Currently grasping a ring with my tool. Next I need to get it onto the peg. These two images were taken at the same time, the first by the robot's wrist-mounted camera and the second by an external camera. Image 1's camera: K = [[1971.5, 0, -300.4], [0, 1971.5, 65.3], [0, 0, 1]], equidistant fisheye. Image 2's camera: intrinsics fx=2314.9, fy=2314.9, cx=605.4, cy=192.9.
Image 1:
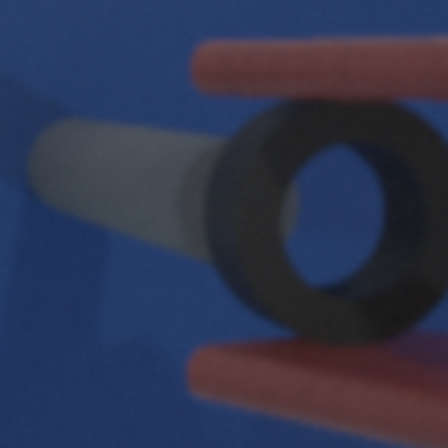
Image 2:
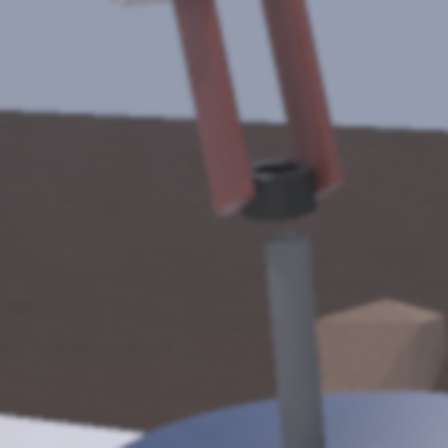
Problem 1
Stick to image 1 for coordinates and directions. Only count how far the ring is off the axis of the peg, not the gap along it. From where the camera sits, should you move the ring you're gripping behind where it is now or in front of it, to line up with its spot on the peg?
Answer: In front
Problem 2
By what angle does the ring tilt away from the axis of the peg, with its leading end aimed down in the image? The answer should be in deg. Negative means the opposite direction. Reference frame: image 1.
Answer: 0
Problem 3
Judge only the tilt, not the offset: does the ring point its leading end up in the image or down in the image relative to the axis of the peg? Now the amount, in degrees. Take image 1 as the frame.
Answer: 0°
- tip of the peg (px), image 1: [237, 205]
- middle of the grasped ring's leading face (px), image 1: [315, 213]
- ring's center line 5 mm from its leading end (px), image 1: [337, 217]
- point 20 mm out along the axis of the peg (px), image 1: [334, 228]
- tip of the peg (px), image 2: [286, 237]
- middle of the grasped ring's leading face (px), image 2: [279, 211]
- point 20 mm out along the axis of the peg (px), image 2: [279, 140]
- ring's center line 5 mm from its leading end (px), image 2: [277, 187]
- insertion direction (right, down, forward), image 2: [0.05, 0.98, 0.20]
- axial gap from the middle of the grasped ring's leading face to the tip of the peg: 5 mm
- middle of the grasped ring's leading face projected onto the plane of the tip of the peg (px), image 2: [280, 233]
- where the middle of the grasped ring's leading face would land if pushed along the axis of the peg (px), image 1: [293, 208]
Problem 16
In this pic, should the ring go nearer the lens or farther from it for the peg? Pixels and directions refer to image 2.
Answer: Nearer
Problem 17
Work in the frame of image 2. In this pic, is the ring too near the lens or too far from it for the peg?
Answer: Too far
